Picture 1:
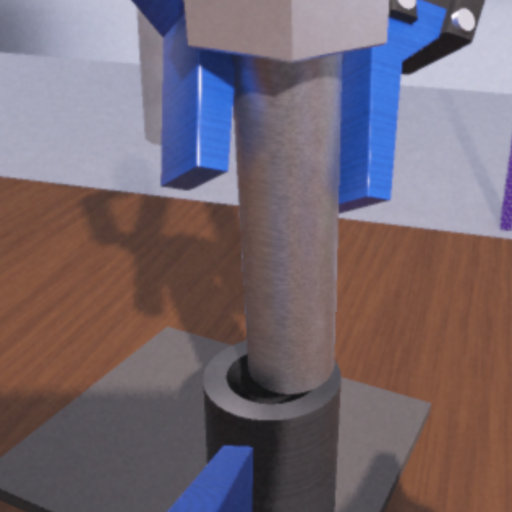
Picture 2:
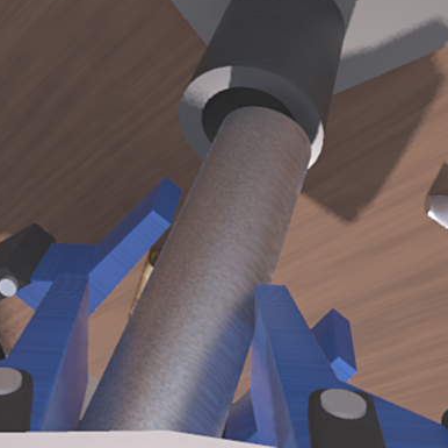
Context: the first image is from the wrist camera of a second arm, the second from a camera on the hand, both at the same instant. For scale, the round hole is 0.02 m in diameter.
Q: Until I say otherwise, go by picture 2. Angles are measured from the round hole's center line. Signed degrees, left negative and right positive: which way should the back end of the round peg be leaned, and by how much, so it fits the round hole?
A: +3°
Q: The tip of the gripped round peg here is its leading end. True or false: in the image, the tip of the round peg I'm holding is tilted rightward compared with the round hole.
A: True
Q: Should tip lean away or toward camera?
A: away
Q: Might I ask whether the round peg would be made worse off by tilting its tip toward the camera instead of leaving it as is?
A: Yes
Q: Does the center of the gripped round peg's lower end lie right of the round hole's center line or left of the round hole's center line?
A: Right
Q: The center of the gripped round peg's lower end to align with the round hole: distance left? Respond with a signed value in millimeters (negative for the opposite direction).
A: +4.1
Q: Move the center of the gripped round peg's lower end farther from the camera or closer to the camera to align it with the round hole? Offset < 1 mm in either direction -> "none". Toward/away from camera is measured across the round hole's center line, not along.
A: none
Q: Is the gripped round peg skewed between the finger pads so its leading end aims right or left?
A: Right
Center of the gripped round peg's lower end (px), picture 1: x=291, y=362
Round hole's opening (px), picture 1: x=272, y=374
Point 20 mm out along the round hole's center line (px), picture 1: x=272, y=293
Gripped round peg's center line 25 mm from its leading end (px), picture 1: x=289, y=267
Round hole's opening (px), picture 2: x=248, y=127
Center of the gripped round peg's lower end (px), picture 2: x=265, y=142
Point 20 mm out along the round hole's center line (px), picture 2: x=225, y=193
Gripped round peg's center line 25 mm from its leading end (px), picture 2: x=226, y=238
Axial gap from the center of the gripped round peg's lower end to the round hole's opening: 2.6 mm
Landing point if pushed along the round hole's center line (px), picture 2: x=267, y=134
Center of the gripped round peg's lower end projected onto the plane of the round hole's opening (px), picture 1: x=291, y=372
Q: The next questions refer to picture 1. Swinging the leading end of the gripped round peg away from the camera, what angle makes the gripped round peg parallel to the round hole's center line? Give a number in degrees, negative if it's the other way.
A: -7
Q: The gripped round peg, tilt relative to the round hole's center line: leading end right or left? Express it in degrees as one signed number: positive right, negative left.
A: +1
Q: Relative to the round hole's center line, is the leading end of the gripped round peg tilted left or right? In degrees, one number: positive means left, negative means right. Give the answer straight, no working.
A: -1
